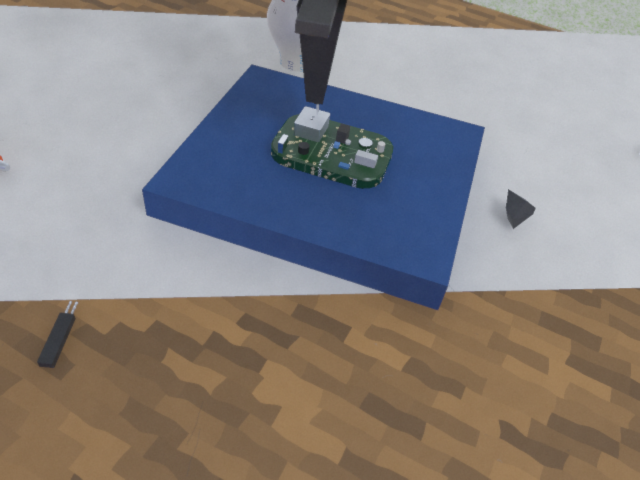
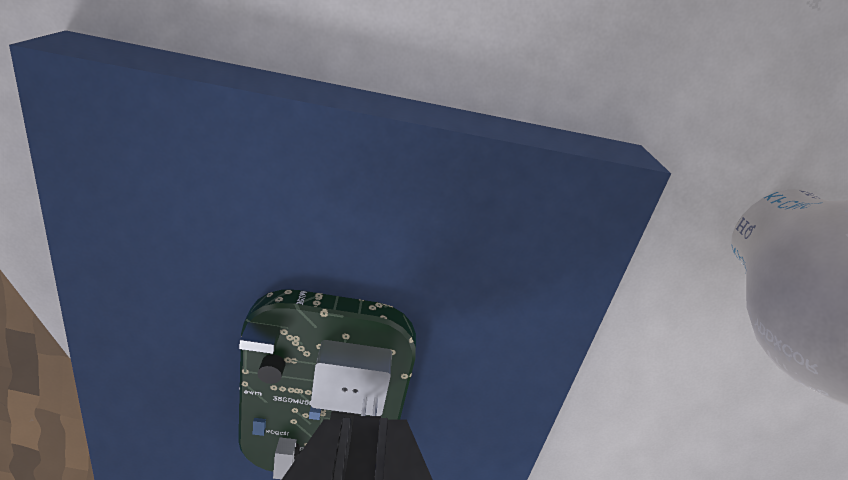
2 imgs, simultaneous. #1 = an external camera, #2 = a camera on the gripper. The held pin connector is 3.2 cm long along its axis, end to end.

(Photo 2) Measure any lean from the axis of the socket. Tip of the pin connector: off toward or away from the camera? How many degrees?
Away, 3°

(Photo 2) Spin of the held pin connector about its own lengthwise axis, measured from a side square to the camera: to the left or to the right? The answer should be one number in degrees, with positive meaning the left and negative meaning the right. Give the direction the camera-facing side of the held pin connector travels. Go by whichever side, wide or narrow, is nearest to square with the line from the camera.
7

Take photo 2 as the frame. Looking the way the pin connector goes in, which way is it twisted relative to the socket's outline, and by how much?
Counterclockwise, 11°

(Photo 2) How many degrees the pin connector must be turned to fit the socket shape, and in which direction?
11° clockwise

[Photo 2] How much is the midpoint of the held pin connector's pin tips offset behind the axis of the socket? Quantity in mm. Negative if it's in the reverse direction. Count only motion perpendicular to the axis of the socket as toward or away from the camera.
1.2

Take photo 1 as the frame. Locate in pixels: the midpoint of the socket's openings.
[312, 118]

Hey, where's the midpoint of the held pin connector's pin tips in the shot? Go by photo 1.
[317, 112]

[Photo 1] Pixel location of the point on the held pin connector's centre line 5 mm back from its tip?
[317, 104]

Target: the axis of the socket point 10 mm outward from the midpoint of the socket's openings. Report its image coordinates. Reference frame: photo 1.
[314, 102]

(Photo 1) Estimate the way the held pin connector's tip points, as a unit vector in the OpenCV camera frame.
[-0.04, 0.69, 0.72]

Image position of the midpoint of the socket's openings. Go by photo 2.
[349, 390]

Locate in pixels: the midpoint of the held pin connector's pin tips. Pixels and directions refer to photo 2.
[370, 398]

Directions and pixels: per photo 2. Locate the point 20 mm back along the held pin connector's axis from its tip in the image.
[362, 468]

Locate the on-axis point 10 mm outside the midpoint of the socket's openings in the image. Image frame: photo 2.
[344, 424]

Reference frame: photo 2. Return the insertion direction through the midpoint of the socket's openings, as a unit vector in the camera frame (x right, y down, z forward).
[-0.01, -0.51, 0.86]

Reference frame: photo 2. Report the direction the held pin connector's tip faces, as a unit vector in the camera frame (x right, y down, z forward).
[-0.02, -0.46, 0.89]

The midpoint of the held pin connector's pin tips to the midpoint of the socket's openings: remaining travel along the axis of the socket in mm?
0.6 mm

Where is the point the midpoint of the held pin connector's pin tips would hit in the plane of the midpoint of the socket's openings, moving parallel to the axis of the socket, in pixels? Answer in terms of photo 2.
[370, 396]

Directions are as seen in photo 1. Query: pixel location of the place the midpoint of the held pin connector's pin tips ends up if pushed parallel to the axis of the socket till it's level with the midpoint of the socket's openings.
[317, 113]

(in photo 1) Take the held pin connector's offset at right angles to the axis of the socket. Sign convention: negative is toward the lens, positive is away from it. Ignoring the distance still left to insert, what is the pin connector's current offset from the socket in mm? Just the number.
4.7

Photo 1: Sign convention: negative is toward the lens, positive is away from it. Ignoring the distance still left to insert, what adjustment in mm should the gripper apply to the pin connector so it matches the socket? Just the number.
-4.7

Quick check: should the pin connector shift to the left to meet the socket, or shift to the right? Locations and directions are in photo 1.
It should shift to the left.
